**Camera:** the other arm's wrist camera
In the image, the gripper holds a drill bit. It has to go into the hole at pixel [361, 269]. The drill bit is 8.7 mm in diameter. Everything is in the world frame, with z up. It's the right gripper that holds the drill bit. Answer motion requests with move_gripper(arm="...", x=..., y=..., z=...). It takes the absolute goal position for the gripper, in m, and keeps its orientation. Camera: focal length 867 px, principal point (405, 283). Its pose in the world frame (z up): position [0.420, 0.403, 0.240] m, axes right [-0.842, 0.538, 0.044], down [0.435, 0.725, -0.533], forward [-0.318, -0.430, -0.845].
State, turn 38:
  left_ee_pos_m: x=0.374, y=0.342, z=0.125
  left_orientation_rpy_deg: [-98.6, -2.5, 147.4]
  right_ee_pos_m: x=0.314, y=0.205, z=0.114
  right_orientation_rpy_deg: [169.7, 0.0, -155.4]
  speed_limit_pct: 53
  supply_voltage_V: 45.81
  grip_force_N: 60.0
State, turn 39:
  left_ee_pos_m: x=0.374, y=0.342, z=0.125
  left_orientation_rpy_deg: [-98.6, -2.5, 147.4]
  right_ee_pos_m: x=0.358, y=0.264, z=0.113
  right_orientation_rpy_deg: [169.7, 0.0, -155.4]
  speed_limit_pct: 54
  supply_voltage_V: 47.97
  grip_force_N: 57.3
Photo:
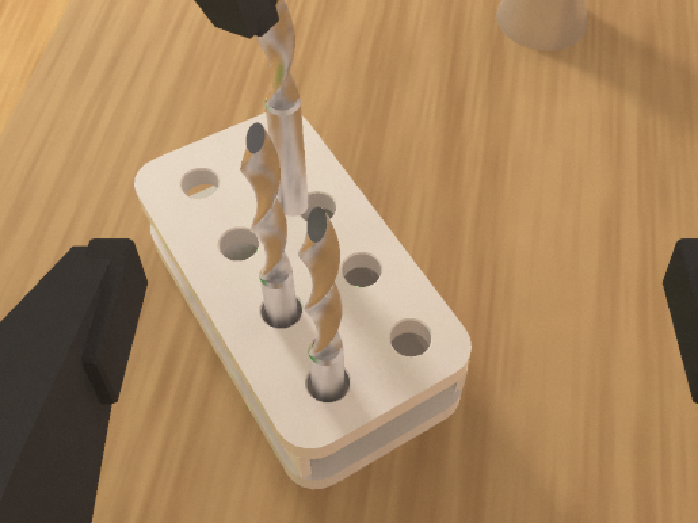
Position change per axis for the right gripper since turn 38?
x=0.044, y=0.059, z=-0.001

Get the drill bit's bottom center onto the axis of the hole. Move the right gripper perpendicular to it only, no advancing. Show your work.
Now at x=0.358, y=0.264, z=0.113
Move by x=-0.009, y=0.023, z=0.000
x: 0.358 - 0.009 = 0.349
y: 0.264 + 0.023 = 0.287
z: 0.113 + 0.000 = 0.113
=> move_gripper(arm="right", x=0.349, y=0.287, z=0.113)
